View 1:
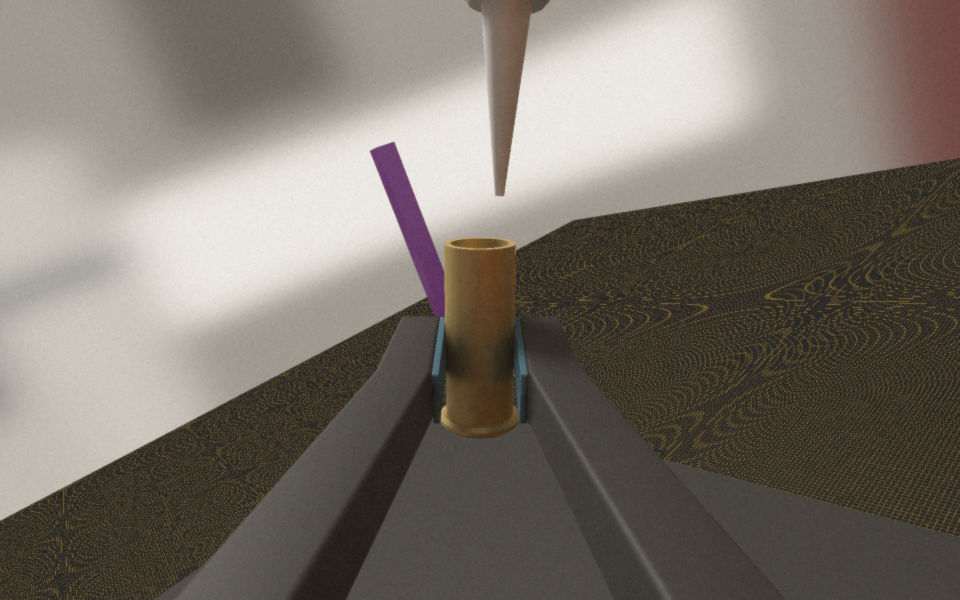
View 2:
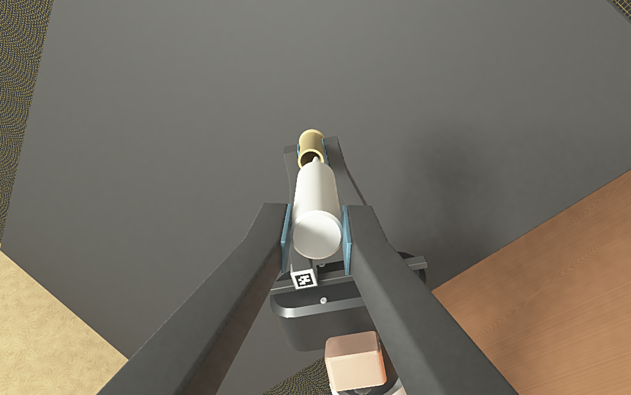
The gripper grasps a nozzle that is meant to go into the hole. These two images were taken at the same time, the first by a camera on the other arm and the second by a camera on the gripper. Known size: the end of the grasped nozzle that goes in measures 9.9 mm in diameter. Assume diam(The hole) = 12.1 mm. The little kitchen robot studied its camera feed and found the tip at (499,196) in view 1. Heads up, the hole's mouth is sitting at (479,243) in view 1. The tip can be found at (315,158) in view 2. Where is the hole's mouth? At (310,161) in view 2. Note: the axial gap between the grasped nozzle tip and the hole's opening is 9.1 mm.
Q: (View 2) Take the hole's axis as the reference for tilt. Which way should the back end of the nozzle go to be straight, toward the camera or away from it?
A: Away from the camera, by 4°.
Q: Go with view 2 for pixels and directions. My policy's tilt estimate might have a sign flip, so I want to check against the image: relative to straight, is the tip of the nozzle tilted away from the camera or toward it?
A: The tip is tilted away from the camera.
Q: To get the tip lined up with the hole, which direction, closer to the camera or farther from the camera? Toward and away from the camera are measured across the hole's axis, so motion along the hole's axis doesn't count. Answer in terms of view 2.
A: Farther
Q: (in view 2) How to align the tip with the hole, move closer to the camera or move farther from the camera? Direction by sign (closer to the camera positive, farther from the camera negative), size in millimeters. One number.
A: -5
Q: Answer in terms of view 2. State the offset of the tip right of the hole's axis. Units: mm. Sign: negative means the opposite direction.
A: 3
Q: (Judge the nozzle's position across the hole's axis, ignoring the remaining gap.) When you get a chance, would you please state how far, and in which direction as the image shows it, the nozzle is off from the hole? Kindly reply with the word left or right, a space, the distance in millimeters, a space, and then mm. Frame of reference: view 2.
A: right 3 mm
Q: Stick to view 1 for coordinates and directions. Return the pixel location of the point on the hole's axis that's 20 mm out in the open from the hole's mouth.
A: (479,141)
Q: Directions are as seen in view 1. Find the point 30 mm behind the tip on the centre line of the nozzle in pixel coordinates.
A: (505,40)
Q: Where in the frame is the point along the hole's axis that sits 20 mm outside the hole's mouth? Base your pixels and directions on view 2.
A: (309,173)
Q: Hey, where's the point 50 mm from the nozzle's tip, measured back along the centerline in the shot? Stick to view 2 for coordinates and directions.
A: (316,188)
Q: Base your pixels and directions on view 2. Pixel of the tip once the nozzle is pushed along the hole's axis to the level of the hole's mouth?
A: (316,153)
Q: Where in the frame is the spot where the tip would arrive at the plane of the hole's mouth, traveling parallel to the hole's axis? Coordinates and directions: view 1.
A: (499,239)
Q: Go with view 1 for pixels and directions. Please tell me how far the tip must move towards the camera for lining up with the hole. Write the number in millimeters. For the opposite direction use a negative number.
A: 4
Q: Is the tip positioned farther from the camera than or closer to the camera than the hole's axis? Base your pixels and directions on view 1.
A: Farther
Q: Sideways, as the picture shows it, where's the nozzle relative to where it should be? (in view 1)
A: Too far right
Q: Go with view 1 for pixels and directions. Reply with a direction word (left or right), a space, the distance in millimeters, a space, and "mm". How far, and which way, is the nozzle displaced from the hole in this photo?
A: right 4 mm
